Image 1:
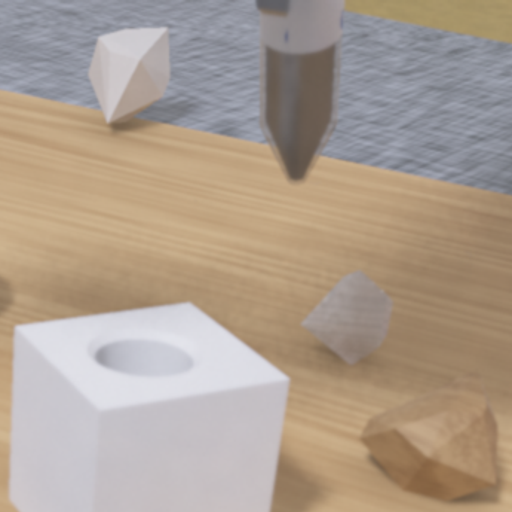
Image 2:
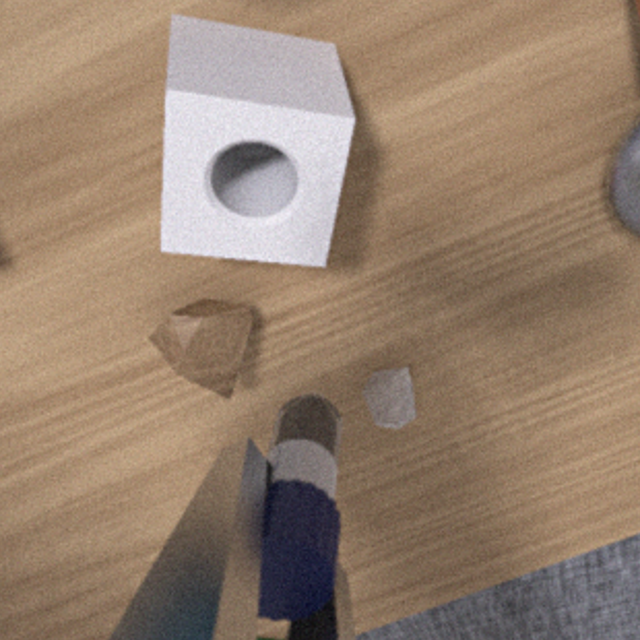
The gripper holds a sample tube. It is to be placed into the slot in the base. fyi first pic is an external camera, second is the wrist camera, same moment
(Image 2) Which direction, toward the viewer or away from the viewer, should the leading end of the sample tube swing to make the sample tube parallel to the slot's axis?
toward

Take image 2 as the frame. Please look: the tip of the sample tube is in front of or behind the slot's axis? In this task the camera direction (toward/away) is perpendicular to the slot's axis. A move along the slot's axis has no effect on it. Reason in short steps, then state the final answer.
Image 2: leading end at (314, 396), slot at (255, 185)
Image 1: leading end at (296, 179), slot at (144, 352)
Let g be the gap along the axis, d the offset away from image 2's camera, and s the offset to the right in image 2
s ≈ 6.8 mm
In image 2 it looks 42.1 mm out along the axis: 0.51 g + 0.86 d - 0.04 s = 42.1
In image 1 it looks 30.7 mm out along the axis: 0.91 g + 0.27 d + 0.3 s = 30.7
Solving: g = 20.5 mm, d = 37.1 mm
Final answer: behind

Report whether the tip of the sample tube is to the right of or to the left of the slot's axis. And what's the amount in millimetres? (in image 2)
right, 6.8 mm

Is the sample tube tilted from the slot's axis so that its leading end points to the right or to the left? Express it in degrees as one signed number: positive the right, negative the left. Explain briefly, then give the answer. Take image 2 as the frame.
Leading end at (314, 396)
50 mm back along its center line: (284, 555)
If it were straight, that would be at (343, 617)
The difference has a component of 51.5 px to the left
At about 6.55 px/mm, that's 51.5 / 6.55 = 7.9 mm
Its rear end leans asin(7.9 / 50) = 9° that way, so its leading end points to the right
Final answer: 9
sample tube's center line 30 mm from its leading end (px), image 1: (301, 14)
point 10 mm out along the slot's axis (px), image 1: (149, 293)
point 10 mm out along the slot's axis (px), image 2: (257, 214)
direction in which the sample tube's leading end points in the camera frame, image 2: [-0.04, -0.47, 0.88]
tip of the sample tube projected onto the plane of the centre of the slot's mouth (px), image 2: (305, 331)
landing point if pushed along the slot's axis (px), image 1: (280, 293)

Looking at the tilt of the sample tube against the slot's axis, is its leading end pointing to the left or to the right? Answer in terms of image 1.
right

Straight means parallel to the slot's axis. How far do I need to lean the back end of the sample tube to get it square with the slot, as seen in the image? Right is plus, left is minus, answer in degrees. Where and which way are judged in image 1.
6°

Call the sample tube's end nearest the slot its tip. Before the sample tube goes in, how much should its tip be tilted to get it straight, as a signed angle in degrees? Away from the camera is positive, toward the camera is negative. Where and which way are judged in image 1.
-19°
